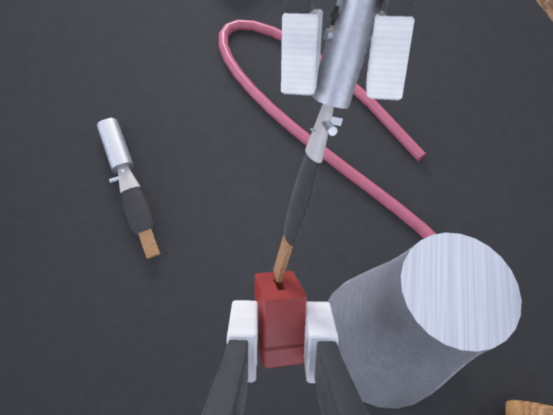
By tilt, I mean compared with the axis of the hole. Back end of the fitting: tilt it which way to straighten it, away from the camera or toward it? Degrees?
Away from the camera, 10°

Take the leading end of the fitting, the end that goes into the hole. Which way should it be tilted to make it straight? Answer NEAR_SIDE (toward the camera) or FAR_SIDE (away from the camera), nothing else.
NEAR_SIDE

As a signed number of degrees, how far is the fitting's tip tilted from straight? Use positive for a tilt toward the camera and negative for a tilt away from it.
-10°

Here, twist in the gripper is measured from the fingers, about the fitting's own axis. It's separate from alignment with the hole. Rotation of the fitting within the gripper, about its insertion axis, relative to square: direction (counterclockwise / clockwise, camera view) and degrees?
counterclockwise, 19°

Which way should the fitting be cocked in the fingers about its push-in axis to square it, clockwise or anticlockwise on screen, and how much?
clockwise, 19°

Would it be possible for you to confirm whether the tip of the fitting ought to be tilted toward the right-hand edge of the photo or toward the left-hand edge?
It ought to be tilted toward the right-hand edge.

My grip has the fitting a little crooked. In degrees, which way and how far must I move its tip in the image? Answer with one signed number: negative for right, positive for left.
-13°

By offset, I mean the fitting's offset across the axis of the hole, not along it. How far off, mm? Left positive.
0.6 mm

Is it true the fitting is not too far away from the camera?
No

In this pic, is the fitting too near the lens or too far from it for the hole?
Too far
